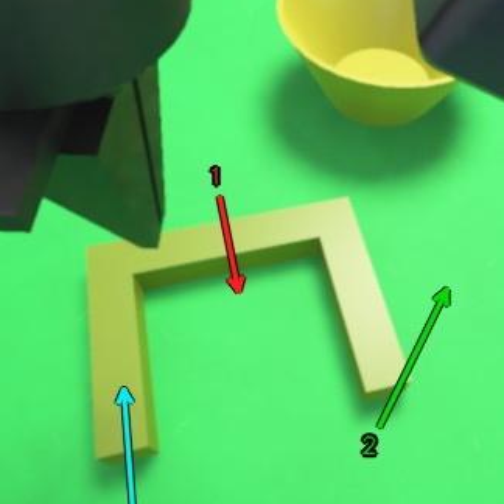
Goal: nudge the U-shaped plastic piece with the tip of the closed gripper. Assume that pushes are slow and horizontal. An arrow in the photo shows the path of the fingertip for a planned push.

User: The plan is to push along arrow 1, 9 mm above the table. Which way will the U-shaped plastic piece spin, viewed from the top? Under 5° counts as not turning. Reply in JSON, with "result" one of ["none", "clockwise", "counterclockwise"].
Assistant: {"result": "none"}
